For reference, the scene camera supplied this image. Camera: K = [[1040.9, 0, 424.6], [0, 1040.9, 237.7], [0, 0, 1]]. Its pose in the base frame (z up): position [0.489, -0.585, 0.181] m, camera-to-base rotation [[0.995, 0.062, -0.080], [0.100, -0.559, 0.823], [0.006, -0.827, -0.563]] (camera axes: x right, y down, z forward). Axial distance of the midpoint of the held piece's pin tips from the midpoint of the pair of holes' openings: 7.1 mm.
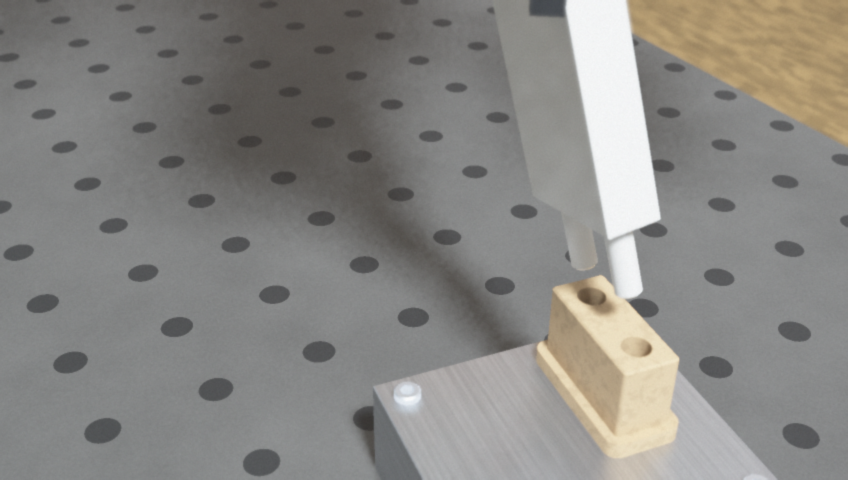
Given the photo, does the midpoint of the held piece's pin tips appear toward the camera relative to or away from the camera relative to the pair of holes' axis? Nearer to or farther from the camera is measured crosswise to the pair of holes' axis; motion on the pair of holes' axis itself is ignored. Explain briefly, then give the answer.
Bottom at (606, 279), pair of holes at (613, 320)
Gap along the axis ≈ 7.1 mm
Pushed straight in, it lands at (602, 308)
Its miss has a component of 11.0 px away from the camera
Scale that way ≈ 3.14 px/mm
Offset = 11.0 / 3.14 = 3.5 mm
Answer: away
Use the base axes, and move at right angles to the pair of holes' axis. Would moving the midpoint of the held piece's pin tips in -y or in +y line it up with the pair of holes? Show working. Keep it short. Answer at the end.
Move right ≈ 2.4 mm, along [0.99, -0.12, 0.00]
Move away from the camera ≈ -3.5 mm, along [0.12, 0.99, 0.00]
y: 2.4 × -0.12 + -3.5 × 0.99 = -3.8 mm
Answer: -y
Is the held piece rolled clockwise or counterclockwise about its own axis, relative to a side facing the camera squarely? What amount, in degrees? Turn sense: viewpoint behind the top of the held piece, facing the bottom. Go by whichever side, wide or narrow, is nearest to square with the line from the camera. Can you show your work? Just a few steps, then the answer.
Across its bottom, its midline runs from (594, 283) to (617, 274)
Square to the camera, that would run from (593, 281) to (619, 277)
So it's rolled about 25° counterclockwise
Answer: counterclockwise, 25 deg
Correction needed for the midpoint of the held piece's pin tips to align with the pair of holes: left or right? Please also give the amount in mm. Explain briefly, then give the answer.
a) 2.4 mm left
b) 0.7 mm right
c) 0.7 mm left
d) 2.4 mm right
Bottom at (606, 279), pair of holes at (613, 320)
Gap along the axis ≈ 7.1 mm
Pushed straight in, it lands at (602, 308)
Its miss has a component of 12.5 px left
Scale that way ≈ 5.21 px/mm
Offset = 12.5 / 5.21 = 2.4 mm
Answer: d
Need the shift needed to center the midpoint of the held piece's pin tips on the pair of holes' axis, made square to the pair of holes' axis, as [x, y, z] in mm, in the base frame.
[1.9, -3.8, 0.0]
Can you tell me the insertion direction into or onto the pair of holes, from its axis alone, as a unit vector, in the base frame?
[0.00, 0.00, -1.00]
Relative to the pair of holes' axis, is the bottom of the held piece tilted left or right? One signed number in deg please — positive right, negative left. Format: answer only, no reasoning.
16
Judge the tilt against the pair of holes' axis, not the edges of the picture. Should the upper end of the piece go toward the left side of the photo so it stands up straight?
No
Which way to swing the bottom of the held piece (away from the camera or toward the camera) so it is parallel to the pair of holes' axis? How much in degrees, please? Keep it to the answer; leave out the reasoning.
away, 8 deg
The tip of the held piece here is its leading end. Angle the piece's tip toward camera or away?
away
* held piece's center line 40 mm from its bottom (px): (569, 81)
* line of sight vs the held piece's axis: 64 deg
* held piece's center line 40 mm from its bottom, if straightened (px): (630, 91)
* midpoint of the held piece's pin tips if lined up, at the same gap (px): (617, 291)
